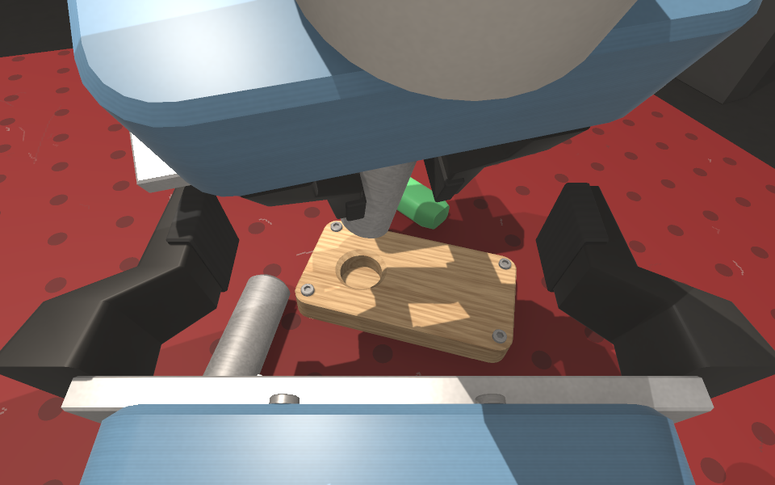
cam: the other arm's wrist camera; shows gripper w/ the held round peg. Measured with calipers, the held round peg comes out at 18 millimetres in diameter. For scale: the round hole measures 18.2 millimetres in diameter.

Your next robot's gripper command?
Tilt the held round peg's back end 14 deg to the left and 3 deg nearer to the camera, pivoting on its bottom. Move the held round peg 0.8 mm to the left and 6.4 mm further from the camera. Then slide it straight in.
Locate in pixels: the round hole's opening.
[361, 268]
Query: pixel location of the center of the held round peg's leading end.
[363, 223]
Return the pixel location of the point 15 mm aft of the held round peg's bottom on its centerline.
[374, 191]
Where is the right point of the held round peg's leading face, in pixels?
[382, 227]
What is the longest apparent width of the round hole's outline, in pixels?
42
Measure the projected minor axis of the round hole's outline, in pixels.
33
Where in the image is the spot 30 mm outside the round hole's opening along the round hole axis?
[361, 220]
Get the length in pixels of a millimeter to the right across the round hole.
2.3
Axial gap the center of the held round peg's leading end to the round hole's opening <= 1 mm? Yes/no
no
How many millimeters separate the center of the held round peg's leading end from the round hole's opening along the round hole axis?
34.8 mm
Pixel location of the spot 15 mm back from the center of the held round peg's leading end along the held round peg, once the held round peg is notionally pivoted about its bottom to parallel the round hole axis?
[364, 192]
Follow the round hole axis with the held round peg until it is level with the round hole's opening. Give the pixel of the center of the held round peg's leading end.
[362, 280]
